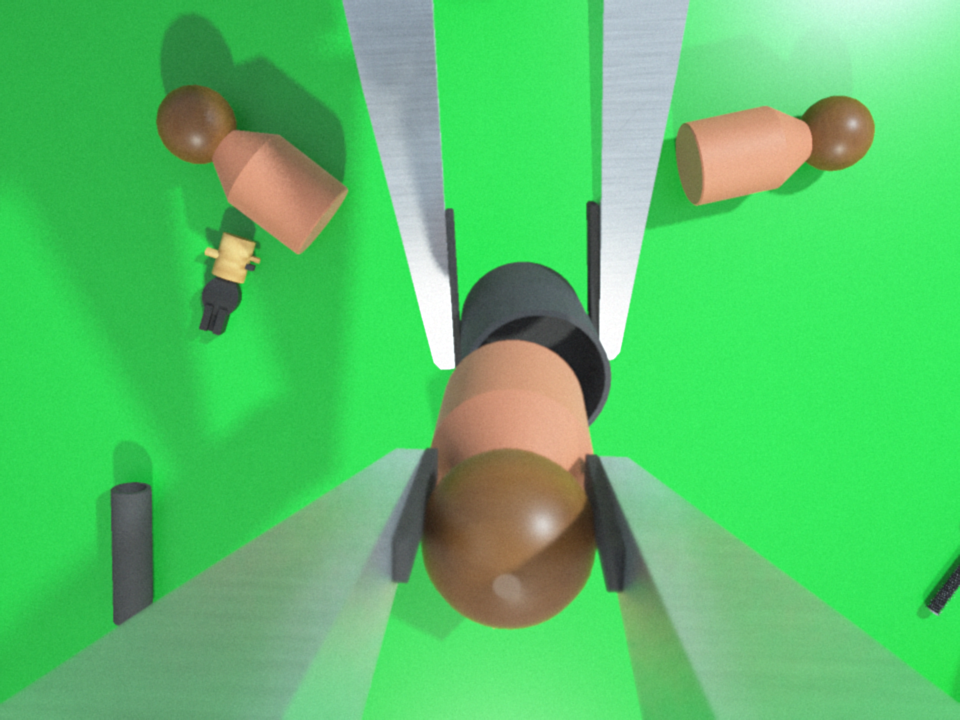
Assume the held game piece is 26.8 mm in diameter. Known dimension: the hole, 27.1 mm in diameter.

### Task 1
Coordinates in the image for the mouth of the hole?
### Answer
(536, 381)
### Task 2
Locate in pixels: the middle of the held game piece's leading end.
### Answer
(512, 406)
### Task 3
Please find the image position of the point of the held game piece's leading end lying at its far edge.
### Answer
(525, 466)
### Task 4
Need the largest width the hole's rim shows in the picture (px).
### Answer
138 px
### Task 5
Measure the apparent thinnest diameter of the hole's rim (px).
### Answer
127 px
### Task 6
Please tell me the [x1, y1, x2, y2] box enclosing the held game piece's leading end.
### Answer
[446, 342, 580, 467]
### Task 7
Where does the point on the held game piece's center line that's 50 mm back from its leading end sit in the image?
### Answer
(508, 540)
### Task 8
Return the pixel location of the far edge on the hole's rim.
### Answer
(549, 441)
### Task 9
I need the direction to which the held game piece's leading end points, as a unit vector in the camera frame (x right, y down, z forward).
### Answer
[0.05, -0.31, 0.95]
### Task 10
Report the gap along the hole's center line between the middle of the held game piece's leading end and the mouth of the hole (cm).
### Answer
0.52 cm
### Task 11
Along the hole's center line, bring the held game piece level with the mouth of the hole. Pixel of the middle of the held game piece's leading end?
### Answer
(511, 395)
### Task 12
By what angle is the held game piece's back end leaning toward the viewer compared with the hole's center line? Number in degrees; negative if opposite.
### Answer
+3
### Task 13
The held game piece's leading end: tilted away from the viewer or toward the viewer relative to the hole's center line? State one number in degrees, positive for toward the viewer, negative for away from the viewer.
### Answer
-3
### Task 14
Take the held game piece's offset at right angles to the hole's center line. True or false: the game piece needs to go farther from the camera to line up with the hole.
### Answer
False
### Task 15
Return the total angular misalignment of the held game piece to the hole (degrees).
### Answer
5°
